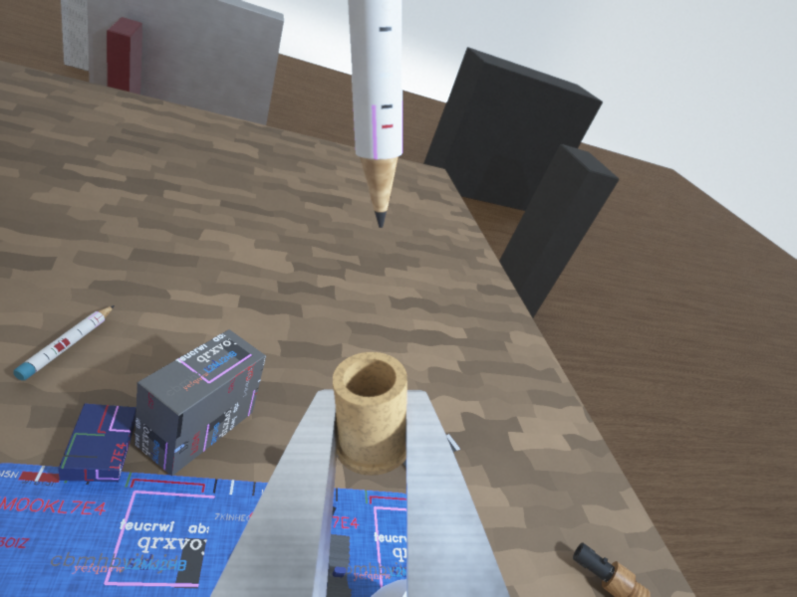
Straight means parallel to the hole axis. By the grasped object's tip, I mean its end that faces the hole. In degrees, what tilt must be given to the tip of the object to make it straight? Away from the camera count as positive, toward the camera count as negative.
+6°
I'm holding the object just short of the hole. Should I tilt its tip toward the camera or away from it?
Away from the camera.
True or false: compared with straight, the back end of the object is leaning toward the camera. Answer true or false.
false
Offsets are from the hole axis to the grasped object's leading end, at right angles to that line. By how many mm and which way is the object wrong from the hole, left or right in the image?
4 mm right
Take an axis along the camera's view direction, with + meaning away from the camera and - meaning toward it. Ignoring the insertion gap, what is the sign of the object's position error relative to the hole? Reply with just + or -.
+
